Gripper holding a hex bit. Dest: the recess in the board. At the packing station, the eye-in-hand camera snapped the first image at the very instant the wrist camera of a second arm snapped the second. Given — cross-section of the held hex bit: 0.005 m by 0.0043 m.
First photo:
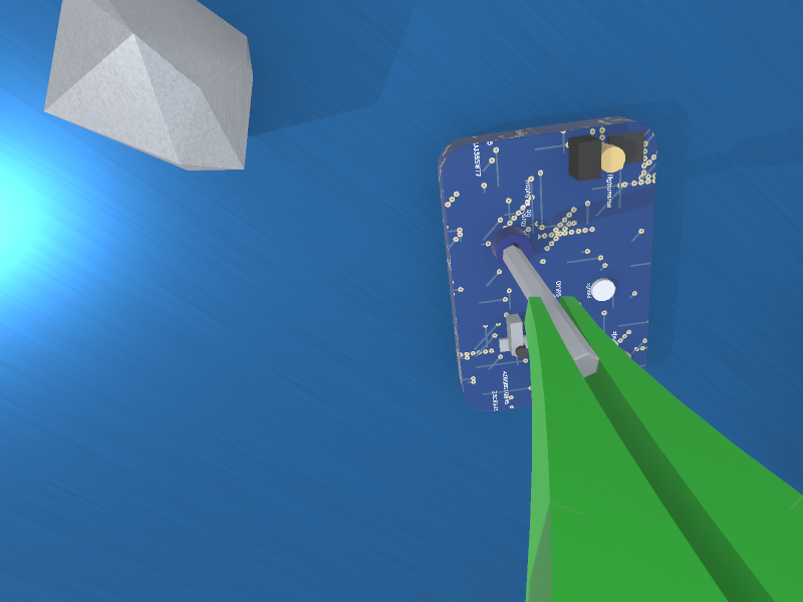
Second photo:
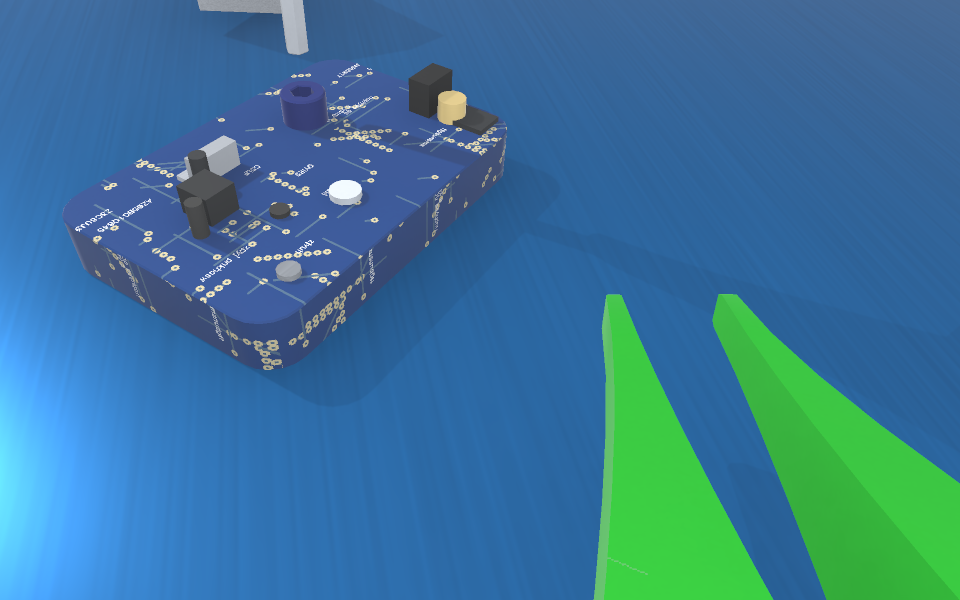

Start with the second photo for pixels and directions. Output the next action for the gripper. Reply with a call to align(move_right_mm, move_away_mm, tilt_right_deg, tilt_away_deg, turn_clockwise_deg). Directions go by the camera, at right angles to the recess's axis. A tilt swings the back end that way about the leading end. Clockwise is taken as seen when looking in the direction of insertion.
align(0.0, -3.6, 0, 0, -8)
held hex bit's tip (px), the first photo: (511, 253)
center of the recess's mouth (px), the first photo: (515, 252)
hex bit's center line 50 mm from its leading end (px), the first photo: (575, 349)
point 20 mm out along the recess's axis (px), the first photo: (534, 280)
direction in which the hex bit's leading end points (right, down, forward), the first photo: [-0.05, -0.41, 0.91]
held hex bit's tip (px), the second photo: (297, 50)
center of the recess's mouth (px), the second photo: (302, 90)
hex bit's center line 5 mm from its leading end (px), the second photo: (294, 28)
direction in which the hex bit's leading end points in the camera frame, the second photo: [-0.05, 0.72, 0.69]
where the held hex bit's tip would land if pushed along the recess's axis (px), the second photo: (301, 82)
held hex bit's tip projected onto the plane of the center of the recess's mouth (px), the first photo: (505, 244)
